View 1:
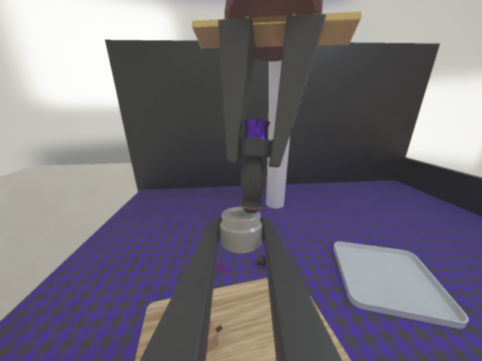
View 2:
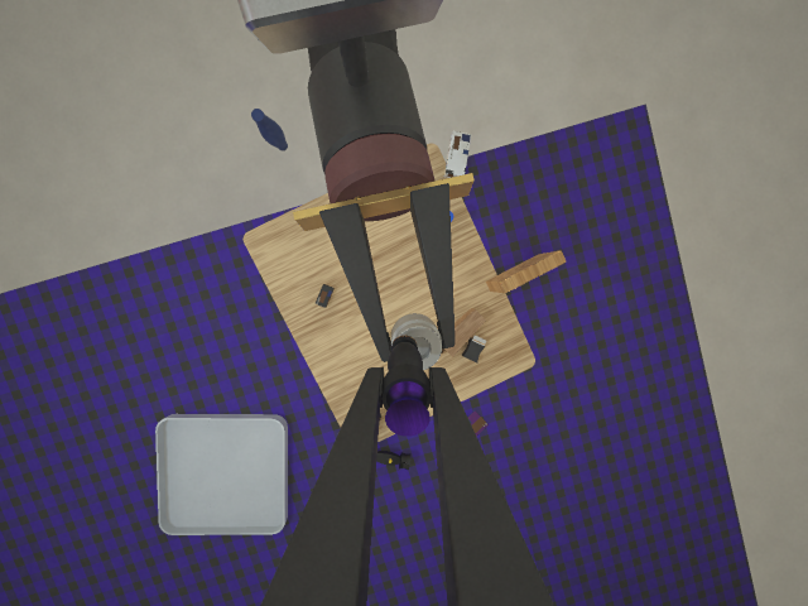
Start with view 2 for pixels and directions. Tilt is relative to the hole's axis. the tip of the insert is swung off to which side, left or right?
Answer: right

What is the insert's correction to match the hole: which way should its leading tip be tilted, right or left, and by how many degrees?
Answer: Left, 4 degrees

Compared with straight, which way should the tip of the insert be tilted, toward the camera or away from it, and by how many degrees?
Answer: Away from the camera, 5°

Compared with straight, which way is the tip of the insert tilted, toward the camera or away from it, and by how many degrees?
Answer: Toward the camera, 5°

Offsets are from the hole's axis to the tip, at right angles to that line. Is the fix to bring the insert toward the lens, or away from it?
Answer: Away from the lens, 6.9 mm.

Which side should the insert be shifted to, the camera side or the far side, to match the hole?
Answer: The far side, 6.9 mm.

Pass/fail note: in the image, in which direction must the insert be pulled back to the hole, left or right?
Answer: Right
